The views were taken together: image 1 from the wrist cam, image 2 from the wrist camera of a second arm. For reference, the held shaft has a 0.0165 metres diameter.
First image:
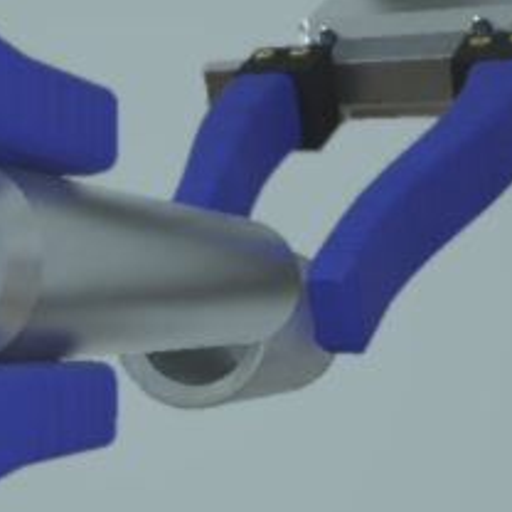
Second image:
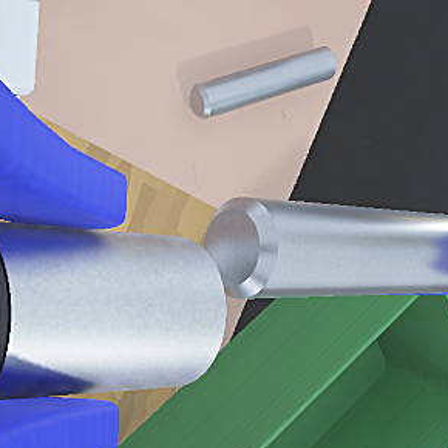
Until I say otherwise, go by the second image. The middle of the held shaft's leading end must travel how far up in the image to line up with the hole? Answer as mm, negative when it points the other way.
-10.6
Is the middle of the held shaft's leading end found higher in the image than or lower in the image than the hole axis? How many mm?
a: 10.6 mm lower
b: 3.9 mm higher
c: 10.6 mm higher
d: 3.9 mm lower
c
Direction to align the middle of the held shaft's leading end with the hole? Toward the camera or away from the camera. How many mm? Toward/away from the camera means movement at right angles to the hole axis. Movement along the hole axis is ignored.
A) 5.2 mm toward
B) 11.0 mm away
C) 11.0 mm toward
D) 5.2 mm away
D
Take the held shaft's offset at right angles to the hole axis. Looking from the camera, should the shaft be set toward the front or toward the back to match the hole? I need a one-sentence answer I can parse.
It should be set toward the back.
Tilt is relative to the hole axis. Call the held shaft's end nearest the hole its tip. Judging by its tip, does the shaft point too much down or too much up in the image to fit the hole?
down
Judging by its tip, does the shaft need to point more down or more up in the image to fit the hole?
up
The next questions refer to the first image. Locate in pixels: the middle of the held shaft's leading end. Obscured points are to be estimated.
[243, 281]
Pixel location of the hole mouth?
[189, 323]
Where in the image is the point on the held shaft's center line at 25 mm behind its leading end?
[179, 277]
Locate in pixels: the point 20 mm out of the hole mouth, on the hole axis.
[132, 324]
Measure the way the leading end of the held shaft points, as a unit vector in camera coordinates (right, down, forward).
[0.38, 0.00, 0.93]
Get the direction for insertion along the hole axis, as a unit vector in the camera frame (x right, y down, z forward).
[0.40, 0.00, 0.91]
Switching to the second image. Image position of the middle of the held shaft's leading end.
[230, 247]
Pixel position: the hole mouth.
[173, 311]
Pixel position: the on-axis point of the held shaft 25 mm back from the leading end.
[326, 250]
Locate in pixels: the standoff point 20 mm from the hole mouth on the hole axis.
[256, 312]
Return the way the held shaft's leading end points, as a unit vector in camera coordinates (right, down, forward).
[-0.76, 0.08, -0.65]
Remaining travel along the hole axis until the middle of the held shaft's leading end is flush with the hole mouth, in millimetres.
7.1 mm
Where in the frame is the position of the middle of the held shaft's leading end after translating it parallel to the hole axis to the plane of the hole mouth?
[199, 245]
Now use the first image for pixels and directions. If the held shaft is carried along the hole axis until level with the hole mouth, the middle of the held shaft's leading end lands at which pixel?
[260, 282]
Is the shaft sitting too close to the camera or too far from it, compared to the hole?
Too close
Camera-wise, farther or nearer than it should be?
Nearer
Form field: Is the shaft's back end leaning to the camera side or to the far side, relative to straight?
The back end leans 1.8° to the camera side.
